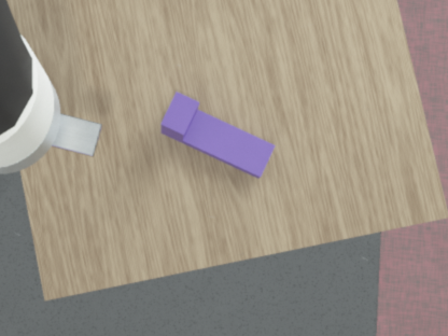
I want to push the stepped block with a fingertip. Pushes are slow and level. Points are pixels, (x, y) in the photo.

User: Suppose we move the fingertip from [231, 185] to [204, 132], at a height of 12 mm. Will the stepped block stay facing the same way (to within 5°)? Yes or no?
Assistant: No
